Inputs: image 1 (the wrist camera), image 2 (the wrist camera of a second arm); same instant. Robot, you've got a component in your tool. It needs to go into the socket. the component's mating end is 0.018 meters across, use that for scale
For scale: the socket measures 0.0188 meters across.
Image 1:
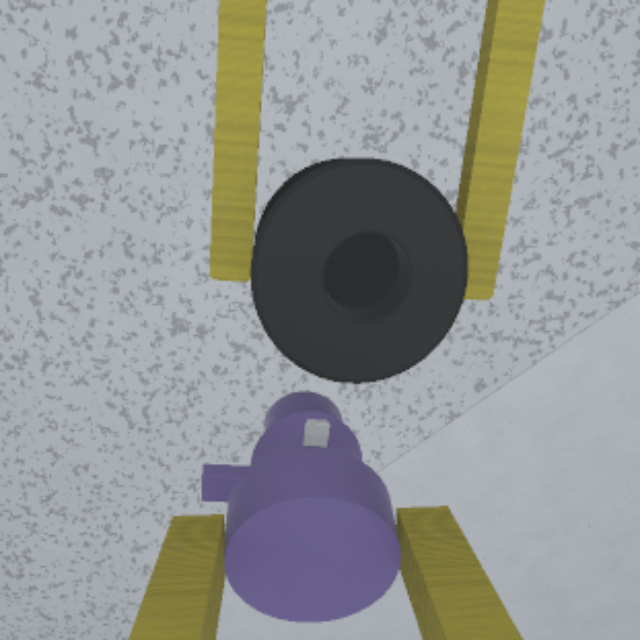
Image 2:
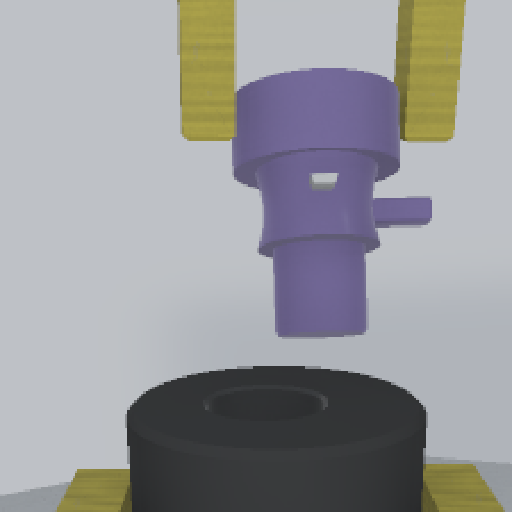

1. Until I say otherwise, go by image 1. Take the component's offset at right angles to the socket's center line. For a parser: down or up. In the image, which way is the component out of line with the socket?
down
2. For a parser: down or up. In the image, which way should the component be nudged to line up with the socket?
up
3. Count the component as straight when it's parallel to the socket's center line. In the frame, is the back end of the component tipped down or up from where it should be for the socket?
down
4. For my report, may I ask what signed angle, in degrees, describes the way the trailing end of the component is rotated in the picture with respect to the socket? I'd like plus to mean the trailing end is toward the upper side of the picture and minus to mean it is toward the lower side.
-17°
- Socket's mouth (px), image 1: [367, 278]
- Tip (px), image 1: [303, 423]
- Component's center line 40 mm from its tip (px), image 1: [311, 544]
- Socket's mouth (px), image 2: [265, 401]
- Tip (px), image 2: [321, 334]
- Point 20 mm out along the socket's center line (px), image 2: [264, 276]
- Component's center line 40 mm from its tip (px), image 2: [314, 127]
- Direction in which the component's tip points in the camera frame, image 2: [0.04, 1.00, 0.03]
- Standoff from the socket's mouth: 4 mm
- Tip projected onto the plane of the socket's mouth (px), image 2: [321, 353]
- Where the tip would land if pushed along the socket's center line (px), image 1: [302, 418]
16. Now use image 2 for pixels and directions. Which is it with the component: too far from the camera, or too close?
Too far from the camera, 33 mm.
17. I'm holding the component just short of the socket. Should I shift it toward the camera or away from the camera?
I should shift it toward the camera.
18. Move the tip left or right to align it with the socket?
Left
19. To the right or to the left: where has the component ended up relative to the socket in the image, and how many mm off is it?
To the right, 10 mm
